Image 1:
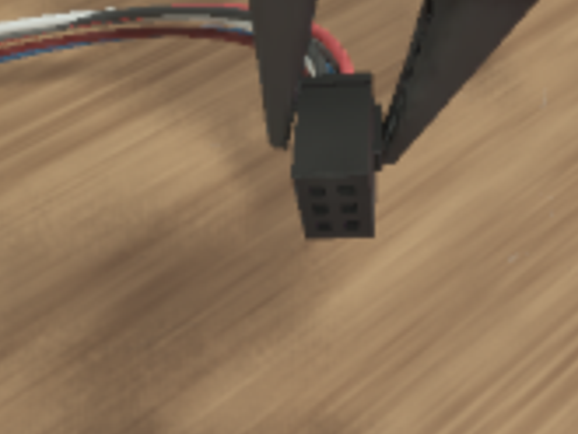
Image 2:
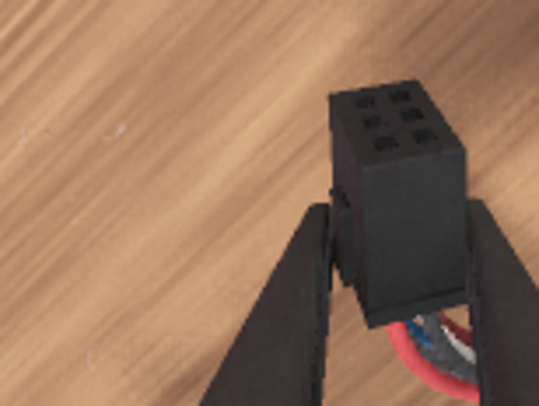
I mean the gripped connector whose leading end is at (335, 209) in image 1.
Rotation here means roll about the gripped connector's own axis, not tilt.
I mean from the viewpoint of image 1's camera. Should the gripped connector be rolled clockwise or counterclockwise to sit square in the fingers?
Clockwise
